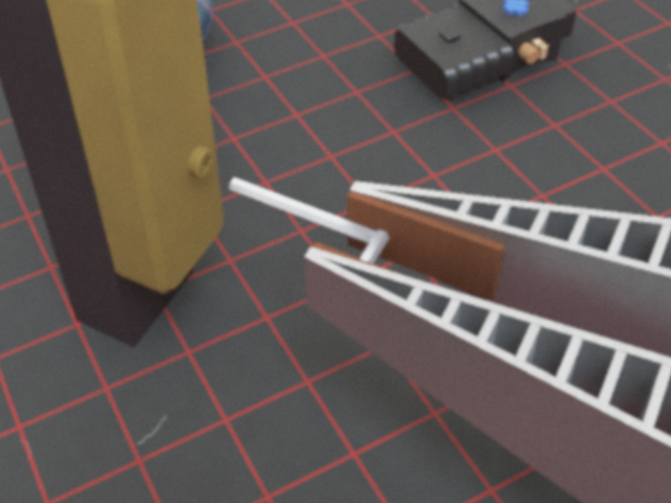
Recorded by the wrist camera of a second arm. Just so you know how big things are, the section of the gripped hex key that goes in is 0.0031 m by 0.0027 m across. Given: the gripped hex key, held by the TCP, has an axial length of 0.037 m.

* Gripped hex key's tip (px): (232, 184)
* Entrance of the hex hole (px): (205, 164)
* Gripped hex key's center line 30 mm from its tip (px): (354, 230)
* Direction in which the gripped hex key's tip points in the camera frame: [-0.87, -0.33, 0.37]
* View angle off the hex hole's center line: 63.9°
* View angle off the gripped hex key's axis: 66.2°
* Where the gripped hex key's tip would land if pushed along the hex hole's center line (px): (211, 176)
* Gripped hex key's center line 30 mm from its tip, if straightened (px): (354, 229)

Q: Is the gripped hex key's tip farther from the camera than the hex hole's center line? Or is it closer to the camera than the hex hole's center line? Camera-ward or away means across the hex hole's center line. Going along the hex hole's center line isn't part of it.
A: Farther

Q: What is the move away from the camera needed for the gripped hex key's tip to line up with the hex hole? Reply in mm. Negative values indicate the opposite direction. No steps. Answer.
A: -5

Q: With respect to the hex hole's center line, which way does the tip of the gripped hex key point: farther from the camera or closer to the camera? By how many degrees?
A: Closer, 0.5°

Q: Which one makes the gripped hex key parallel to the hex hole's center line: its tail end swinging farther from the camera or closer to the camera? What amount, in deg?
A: Closer, 0.5°

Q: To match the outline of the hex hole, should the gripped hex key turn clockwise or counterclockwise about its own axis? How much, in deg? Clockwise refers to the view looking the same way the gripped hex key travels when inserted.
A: Unclear from this view: somewhere between 51.0° clockwise and 9.0° counterclockwise. A closer look or another angle would help.

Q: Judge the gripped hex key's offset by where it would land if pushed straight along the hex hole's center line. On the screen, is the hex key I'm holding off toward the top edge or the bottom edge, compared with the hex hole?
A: bottom

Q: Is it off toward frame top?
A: No
